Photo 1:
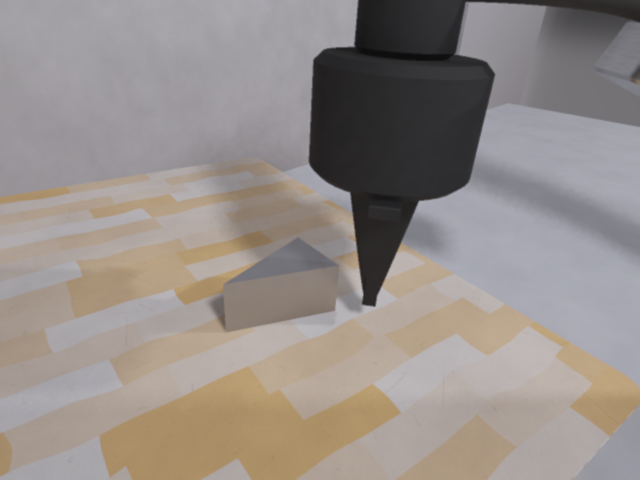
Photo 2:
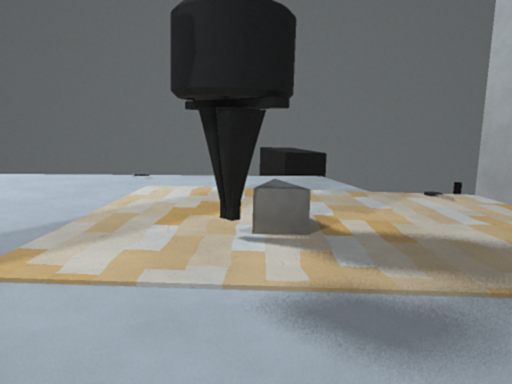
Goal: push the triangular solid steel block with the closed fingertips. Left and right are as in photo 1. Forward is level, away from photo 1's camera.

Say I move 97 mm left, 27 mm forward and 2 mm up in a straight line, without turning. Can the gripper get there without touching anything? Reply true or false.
false
